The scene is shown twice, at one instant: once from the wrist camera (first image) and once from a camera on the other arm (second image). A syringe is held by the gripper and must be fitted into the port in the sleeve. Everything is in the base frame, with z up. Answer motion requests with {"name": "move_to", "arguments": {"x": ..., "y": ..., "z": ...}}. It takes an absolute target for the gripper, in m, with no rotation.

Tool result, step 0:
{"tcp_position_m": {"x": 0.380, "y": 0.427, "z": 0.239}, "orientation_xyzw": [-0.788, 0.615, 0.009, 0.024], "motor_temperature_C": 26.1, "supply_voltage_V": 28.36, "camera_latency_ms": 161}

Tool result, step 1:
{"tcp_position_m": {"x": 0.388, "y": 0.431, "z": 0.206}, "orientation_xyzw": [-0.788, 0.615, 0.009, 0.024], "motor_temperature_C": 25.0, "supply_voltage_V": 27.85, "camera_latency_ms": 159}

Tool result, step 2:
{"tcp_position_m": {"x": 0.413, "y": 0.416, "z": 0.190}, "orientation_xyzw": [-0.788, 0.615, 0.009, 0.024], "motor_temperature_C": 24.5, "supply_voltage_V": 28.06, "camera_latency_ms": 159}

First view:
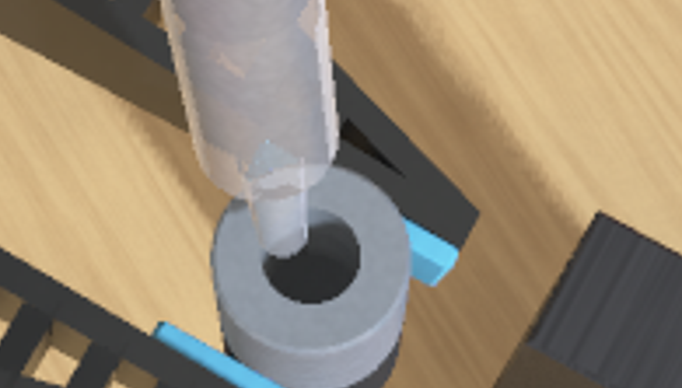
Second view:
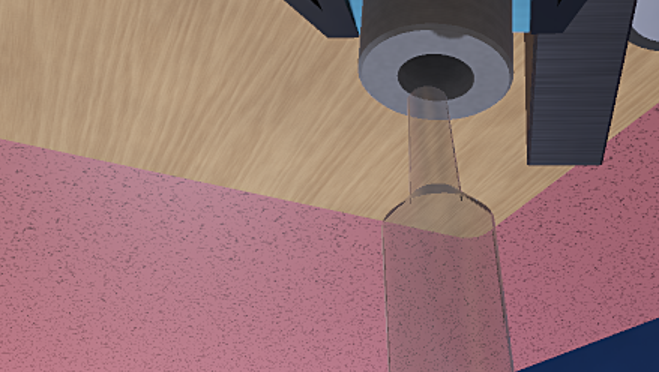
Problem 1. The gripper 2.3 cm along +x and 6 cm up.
{"name": "move_to", "arguments": {"x": 0.436, "y": 0.416, "z": 0.250}}

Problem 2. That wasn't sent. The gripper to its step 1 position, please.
{"name": "move_to", "arguments": {"x": 0.388, "y": 0.431, "z": 0.206}}
